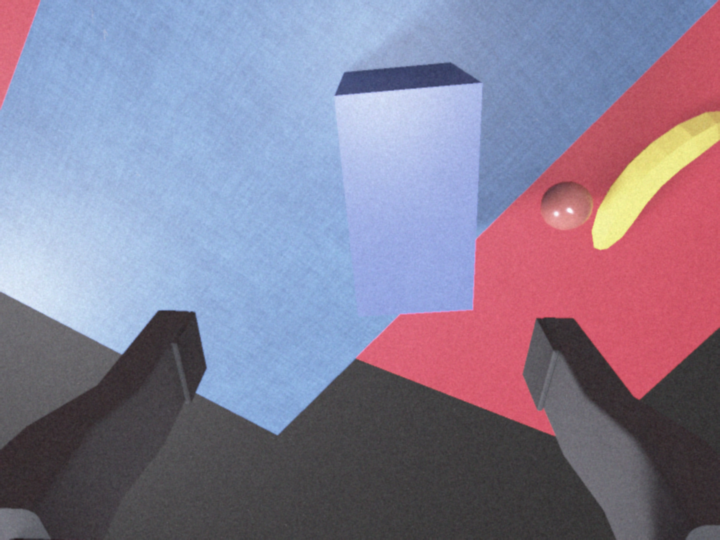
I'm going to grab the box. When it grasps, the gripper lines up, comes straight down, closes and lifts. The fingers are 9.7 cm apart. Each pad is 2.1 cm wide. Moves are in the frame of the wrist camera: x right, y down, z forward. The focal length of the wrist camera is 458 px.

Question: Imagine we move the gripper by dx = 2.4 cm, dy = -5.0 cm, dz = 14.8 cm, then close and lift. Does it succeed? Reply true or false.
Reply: true
